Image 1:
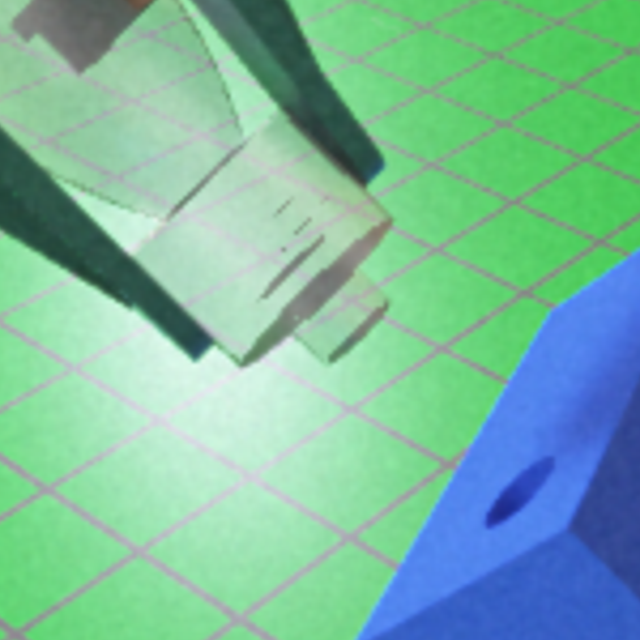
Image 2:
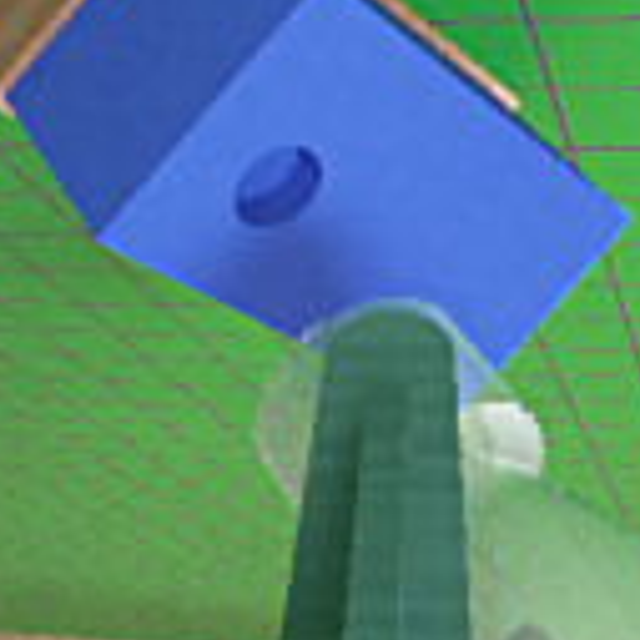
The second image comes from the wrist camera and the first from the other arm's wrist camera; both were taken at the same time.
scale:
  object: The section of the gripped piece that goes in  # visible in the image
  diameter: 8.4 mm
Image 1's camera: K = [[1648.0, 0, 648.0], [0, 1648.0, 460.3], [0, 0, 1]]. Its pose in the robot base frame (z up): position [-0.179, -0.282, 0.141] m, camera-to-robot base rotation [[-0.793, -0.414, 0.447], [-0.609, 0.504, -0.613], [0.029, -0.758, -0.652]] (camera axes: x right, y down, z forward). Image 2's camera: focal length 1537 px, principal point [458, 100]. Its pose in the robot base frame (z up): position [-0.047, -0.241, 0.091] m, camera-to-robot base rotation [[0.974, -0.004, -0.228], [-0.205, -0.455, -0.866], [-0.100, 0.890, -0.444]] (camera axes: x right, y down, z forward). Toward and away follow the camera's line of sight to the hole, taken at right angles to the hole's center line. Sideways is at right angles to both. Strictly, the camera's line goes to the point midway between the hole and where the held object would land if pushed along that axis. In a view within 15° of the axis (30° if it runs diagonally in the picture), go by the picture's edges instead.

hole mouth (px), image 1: [519, 491]
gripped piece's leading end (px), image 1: [358, 333]
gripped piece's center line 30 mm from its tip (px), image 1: [101, 79]
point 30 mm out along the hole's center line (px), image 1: [293, 272]
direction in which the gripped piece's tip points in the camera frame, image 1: [0.66, 0.68, 0.32]
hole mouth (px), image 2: [278, 187]
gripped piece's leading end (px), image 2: [329, 350]
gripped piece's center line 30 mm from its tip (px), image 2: [523, 610]
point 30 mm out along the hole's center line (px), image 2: [438, 379]
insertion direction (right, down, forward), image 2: [-0.53, -0.50, 0.68]
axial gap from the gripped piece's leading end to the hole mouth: 23 mm
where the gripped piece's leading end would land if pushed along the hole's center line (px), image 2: [217, 204]
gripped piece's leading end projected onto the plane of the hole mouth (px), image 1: [533, 504]
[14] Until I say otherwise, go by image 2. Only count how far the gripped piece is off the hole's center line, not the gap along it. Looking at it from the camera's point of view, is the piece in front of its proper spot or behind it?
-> front
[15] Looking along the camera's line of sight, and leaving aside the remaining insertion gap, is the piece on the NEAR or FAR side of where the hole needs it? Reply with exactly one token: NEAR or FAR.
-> NEAR
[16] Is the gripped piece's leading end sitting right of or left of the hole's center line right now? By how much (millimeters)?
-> left, 6 mm
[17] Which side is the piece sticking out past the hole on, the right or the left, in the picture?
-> left
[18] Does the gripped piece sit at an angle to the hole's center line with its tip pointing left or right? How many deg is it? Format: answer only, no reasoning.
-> right, 1 deg
